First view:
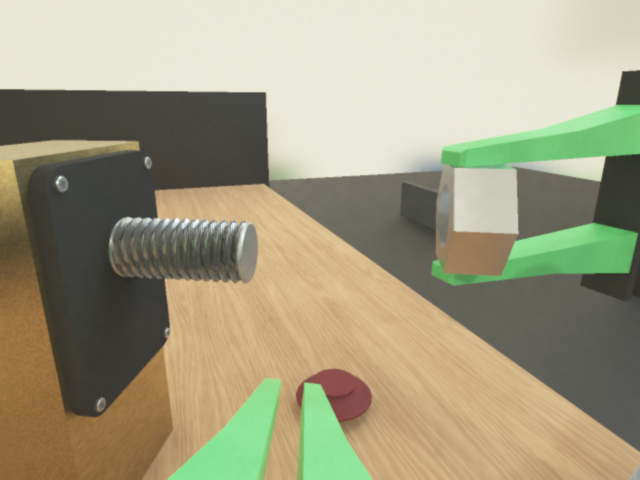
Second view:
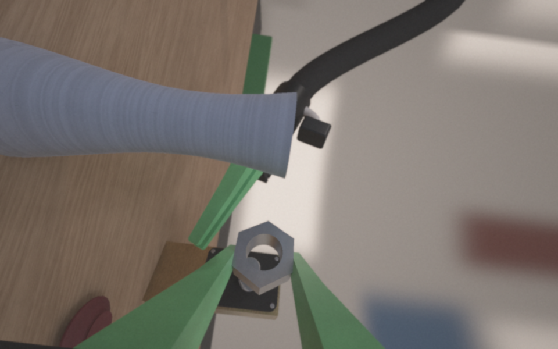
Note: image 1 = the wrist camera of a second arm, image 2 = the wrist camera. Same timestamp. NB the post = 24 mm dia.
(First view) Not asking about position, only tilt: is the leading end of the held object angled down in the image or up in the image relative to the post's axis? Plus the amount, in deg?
0°

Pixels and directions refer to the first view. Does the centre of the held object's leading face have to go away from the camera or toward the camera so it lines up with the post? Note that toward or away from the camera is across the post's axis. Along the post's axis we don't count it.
toward

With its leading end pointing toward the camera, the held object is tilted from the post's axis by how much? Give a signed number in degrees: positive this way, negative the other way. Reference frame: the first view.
0
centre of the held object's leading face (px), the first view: (443, 214)
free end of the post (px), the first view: (250, 252)
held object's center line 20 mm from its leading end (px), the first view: (498, 217)
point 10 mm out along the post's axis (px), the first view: (276, 253)
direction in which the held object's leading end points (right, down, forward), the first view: [-0.99, -0.05, 0.12]
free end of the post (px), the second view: (248, 268)
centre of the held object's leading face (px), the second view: (263, 261)
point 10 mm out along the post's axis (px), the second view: (248, 265)
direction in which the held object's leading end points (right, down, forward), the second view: [-0.09, 0.62, 0.78]
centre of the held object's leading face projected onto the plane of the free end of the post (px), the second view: (260, 284)
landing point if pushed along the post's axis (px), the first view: (258, 209)
